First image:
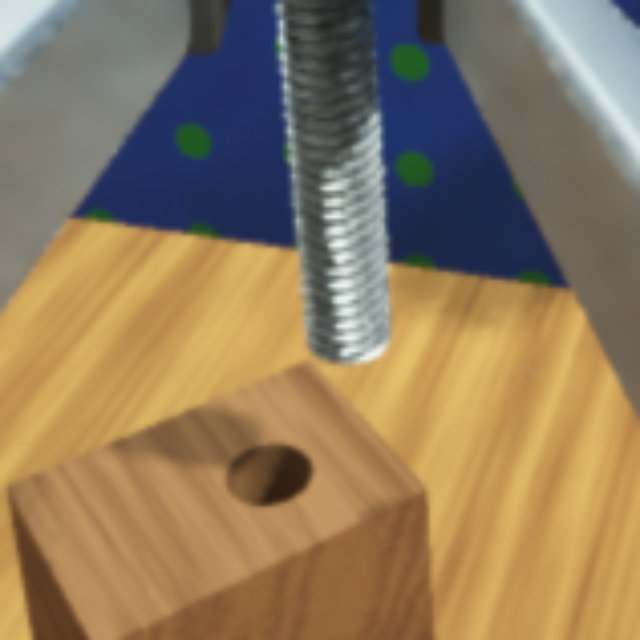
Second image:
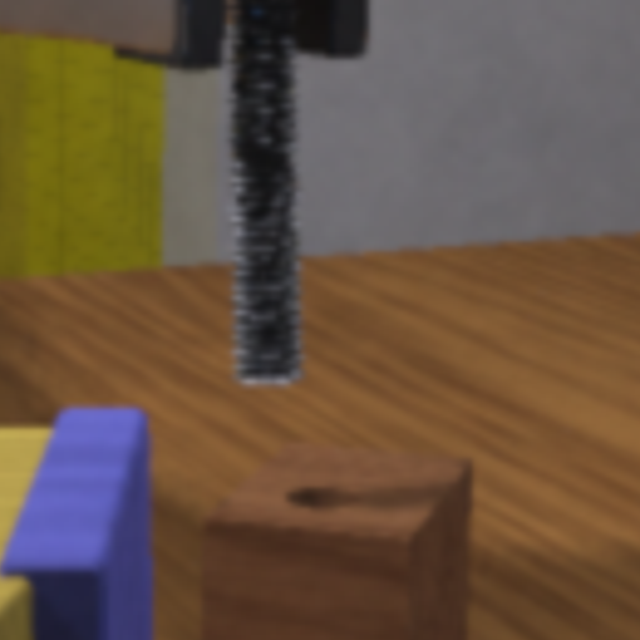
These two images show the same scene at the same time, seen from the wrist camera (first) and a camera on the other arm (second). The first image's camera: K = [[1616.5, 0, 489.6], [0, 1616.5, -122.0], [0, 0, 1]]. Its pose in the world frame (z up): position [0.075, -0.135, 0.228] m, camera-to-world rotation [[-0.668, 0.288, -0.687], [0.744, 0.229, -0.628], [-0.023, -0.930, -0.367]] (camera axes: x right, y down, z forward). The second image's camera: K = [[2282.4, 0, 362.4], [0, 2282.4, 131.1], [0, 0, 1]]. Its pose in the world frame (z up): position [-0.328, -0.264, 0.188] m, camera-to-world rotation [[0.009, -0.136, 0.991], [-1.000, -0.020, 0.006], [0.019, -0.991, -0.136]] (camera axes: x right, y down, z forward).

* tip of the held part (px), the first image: (348, 339)
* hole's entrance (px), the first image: (269, 474)
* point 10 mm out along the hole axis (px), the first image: (263, 405)
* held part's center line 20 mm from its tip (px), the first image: (338, 191)
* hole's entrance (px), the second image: (321, 498)
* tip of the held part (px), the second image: (268, 379)
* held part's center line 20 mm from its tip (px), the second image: (266, 234)
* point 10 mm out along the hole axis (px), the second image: (323, 428)
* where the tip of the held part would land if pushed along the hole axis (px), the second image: (266, 512)
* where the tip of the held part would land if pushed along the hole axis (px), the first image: (357, 470)

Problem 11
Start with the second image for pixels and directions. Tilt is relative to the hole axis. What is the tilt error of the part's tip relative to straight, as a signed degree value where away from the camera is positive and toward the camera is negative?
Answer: -2°

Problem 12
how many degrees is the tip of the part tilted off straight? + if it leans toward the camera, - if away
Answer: +2°

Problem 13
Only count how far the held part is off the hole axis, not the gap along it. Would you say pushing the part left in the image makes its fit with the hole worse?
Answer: Yes

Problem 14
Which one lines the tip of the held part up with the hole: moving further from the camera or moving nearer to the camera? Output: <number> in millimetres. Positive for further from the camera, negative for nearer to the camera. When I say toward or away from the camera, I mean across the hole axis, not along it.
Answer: 6.9

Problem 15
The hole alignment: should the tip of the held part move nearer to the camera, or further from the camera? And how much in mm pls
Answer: 6.9 mm further
